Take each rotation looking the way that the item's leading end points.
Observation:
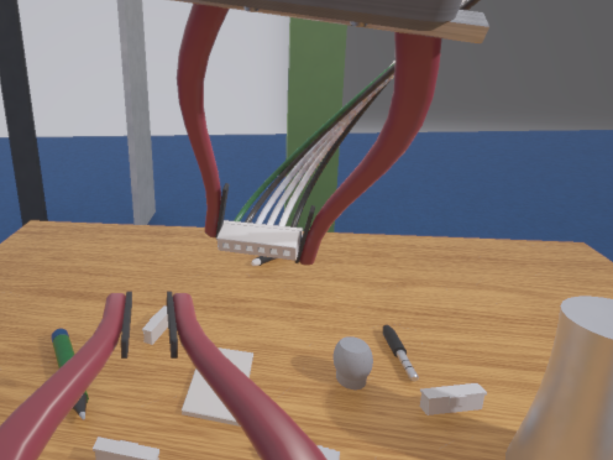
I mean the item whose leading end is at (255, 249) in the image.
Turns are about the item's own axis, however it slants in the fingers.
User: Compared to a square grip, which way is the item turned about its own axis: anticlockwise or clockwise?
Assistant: Clockwise
